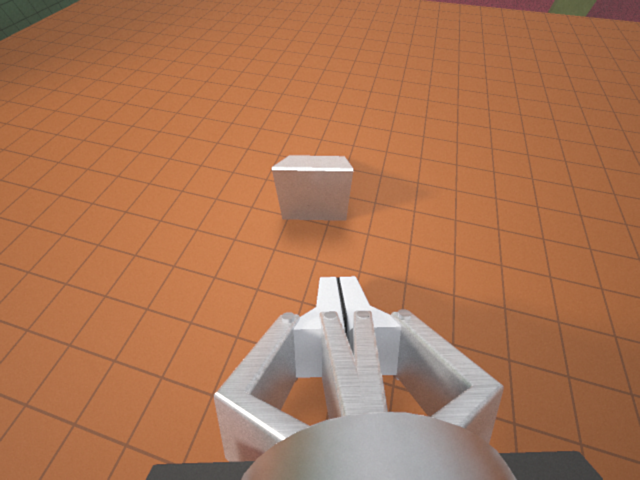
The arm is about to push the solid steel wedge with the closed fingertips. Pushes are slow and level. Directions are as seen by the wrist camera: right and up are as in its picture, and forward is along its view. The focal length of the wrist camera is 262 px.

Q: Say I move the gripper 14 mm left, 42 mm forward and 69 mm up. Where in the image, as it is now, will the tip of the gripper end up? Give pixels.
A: (312, 179)

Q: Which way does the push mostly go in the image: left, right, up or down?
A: up

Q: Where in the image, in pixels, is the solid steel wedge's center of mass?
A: (314, 180)

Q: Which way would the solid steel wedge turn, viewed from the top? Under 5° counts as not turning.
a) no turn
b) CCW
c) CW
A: a

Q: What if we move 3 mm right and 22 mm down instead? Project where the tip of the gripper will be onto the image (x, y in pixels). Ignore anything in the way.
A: (343, 339)
